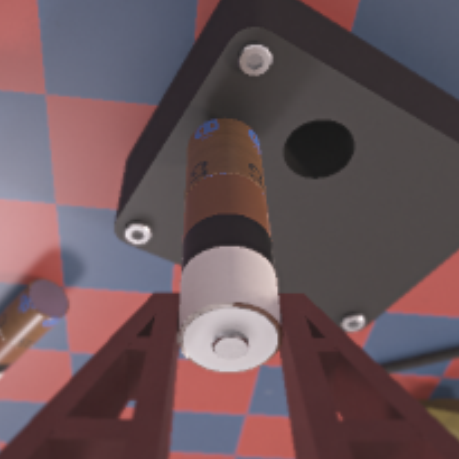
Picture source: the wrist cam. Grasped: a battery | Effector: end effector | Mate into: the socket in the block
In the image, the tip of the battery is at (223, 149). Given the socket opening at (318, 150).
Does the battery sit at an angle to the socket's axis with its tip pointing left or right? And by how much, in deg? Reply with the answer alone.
left, 1°
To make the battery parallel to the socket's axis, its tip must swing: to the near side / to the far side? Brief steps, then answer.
Tip at (223, 149)
50 mm back along its center line: (230, 341)
If it were straight, that would be at (225, 357)
The difference has a component of 15.1 px to the near side
At about 4.48 px/mm, that's 15.1 / 4.48 = 3.4 mm
Its back end leans asin(3.4 / 50) = 4° that way, so its tip points to the far side
Answer: near side
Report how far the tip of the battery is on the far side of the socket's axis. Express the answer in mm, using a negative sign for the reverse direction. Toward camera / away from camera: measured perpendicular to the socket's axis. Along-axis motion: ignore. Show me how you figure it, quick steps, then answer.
Tip at (223, 149), socket at (318, 150)
Gap along the axis ≈ 5.0 mm
Pushed straight in, it lands at (223, 135)
Its miss has a component of 26.1 px to the near side
Scale that way ≈ 4.09 px/mm
Offset = 26.1 / 4.09 = 6.4 mm
Answer: -6.4
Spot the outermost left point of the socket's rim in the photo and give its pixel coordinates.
(283, 154)
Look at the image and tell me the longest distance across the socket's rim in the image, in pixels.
72 px
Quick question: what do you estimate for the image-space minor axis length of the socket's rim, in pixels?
58 px
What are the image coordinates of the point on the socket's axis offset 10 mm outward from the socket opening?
(324, 179)
